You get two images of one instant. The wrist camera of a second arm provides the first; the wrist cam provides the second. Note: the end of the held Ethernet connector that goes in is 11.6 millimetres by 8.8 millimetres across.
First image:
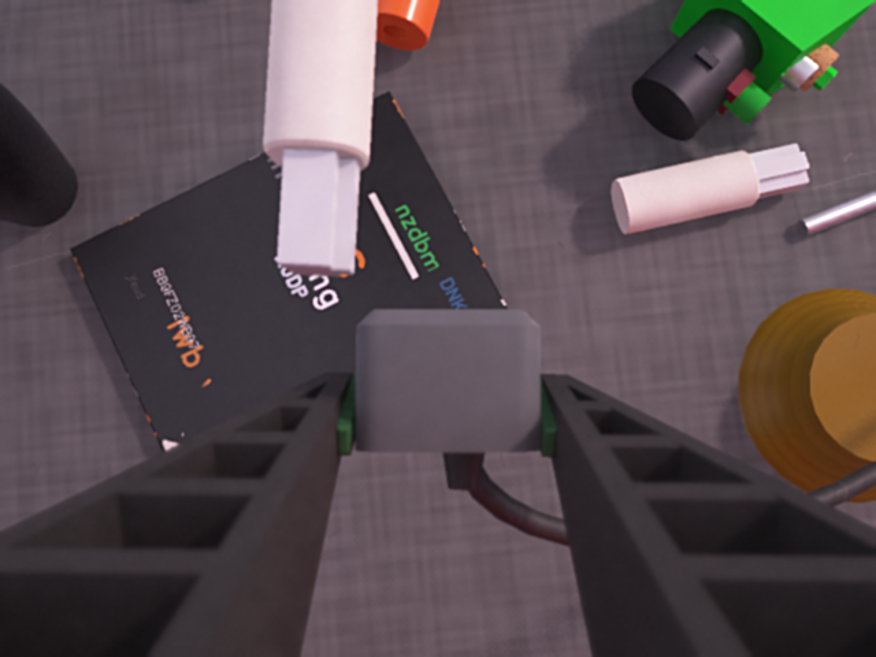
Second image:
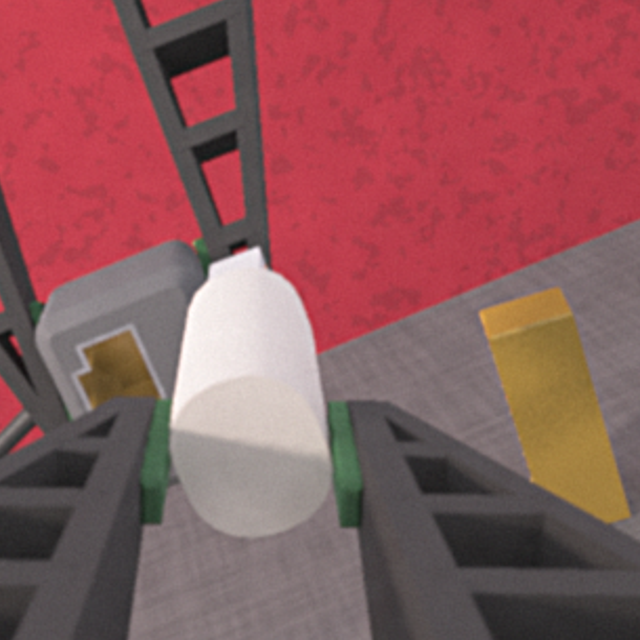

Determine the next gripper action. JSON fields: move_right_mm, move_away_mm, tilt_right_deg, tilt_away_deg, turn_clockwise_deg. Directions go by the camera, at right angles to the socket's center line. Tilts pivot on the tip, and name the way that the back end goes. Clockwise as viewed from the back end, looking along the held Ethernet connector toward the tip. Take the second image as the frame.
{"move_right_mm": -16.9, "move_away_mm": 13.2, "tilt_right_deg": 3, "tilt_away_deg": 0, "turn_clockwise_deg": -1}
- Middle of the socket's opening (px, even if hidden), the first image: (463, 315)
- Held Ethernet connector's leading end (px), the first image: (310, 271)
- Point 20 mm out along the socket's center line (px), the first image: (463, 175)
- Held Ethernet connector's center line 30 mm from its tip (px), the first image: (323, 51)
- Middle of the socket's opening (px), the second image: (124, 378)
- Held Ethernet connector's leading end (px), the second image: (250, 296)
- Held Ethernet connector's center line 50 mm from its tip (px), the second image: (251, 447)
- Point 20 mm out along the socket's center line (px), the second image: (116, 433)
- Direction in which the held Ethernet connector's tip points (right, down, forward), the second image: [0.02, -0.30, 0.95]
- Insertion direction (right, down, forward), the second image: [-0.03, -0.29, 0.96]
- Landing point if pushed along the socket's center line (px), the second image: (248, 285)
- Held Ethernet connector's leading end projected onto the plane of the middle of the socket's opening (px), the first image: (310, 311)
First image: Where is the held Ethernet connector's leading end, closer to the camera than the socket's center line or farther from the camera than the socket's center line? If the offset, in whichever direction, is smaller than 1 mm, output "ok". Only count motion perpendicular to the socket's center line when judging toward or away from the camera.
Closer
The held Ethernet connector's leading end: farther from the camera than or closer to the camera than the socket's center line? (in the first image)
Closer
